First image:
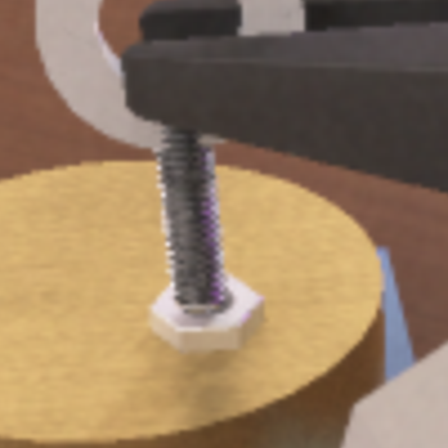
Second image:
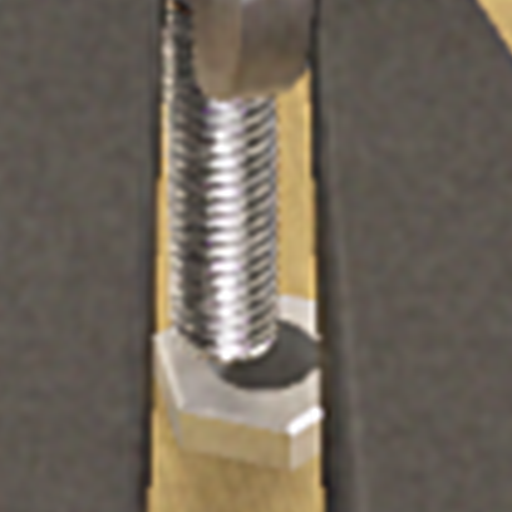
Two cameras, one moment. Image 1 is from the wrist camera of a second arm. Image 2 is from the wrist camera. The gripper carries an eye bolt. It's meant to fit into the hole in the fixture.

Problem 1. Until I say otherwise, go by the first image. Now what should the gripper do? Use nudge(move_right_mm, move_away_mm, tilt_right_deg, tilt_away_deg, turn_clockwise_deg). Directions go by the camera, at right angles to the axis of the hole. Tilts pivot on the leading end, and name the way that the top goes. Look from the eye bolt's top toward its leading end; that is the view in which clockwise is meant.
nudge(0.8, 2.7, 0, 1, 0)
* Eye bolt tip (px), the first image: [200, 297]
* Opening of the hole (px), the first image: [206, 301]
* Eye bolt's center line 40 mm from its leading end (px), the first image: [171, 29]
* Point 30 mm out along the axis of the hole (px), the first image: [186, 106]
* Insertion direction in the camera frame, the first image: [0.01, 0.75, 0.66]
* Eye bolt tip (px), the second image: [224, 328]
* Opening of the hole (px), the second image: [263, 353]
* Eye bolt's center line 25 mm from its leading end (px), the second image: [219, 41]
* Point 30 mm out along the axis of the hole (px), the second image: [265, 9]
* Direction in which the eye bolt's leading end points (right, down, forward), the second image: [0.01, 0.86, 0.52]
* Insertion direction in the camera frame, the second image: [0.00, 0.86, 0.52]
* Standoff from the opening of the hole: 2 mm
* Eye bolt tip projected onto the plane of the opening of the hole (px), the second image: [224, 352]
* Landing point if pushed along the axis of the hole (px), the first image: [201, 311]

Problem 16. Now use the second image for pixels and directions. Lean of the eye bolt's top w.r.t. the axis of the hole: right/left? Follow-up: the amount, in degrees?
Left, 1°
